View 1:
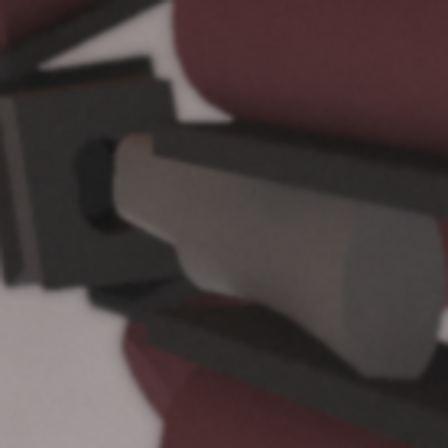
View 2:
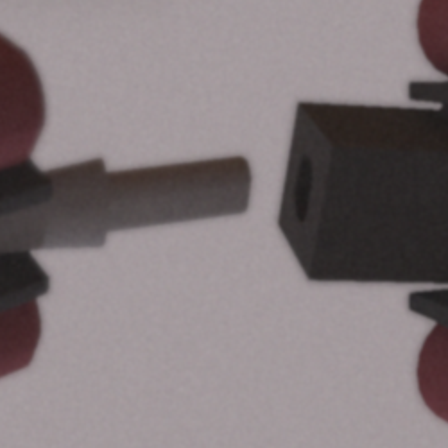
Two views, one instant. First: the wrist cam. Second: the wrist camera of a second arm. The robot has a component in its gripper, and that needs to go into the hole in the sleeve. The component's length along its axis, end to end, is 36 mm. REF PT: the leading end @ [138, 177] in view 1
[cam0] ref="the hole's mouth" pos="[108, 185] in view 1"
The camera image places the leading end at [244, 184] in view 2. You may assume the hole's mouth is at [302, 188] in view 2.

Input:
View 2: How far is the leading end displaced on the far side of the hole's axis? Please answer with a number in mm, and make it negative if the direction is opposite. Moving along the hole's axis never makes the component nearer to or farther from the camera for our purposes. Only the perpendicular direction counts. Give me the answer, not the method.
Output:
-1.4
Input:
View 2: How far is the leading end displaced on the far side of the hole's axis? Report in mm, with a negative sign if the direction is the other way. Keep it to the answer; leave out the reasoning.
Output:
-1.4
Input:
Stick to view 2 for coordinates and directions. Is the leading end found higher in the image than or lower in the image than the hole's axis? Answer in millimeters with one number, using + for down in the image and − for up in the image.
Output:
-0.1
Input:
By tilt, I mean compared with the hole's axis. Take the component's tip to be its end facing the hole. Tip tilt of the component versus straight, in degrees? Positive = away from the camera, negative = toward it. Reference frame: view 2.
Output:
+5°
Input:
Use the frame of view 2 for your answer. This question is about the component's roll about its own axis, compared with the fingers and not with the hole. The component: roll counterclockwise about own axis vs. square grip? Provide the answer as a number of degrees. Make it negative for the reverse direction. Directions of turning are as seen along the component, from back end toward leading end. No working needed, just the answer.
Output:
0
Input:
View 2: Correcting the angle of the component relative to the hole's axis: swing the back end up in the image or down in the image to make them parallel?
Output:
up
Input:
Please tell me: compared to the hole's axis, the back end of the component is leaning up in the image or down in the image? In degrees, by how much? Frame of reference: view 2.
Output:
9° down
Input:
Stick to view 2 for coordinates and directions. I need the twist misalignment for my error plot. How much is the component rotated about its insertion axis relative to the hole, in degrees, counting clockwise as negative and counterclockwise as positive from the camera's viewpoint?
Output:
-10°
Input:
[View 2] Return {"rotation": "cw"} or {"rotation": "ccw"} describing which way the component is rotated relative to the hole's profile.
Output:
{"rotation": "cw"}
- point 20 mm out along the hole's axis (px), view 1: [157, 208]
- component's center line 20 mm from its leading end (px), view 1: [259, 230]
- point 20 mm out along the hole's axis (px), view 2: [87, 180]
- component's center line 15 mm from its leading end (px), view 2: [81, 205]
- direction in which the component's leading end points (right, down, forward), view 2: [0.96, -0.08, 0.27]
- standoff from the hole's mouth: 6.0 mm
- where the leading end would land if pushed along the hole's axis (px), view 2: [307, 186]
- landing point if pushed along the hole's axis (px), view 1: [124, 172]
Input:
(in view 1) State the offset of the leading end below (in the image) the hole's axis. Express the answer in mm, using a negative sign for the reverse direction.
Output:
-0.9
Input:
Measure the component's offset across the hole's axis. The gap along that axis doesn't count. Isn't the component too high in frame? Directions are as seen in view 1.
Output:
Yes
